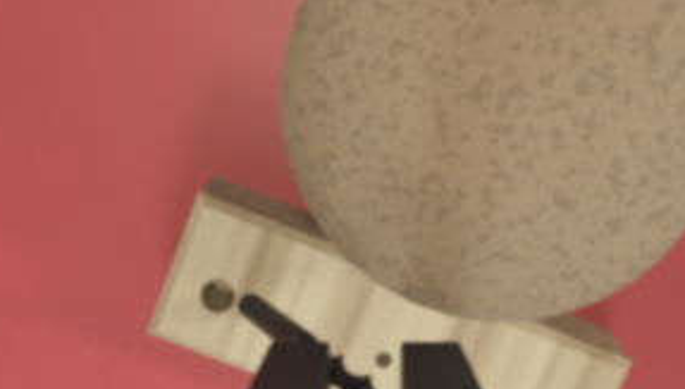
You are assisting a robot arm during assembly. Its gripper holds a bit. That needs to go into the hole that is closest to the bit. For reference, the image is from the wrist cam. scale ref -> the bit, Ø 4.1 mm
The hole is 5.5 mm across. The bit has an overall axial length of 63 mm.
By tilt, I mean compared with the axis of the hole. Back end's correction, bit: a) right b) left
b
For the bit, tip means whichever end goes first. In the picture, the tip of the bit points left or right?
left
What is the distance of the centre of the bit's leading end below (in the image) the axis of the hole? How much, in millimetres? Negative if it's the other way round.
+1.2
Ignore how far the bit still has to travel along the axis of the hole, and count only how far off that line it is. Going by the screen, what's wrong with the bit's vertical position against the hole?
It's low
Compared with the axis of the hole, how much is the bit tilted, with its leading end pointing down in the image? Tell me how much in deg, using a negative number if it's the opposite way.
+1
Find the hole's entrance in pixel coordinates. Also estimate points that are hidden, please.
[217, 296]
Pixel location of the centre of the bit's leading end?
[249, 305]
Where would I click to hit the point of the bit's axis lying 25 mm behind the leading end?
[296, 340]
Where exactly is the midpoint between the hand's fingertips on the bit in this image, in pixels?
[365, 379]
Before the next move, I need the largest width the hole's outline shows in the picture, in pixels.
35
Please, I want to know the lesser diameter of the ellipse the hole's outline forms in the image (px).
34
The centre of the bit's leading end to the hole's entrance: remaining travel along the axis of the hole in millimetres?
Hard to tell from nearly end-on: roughly 0 to 13 mm. A side view would settle it.
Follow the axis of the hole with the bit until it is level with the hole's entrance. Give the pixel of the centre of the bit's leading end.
[250, 304]
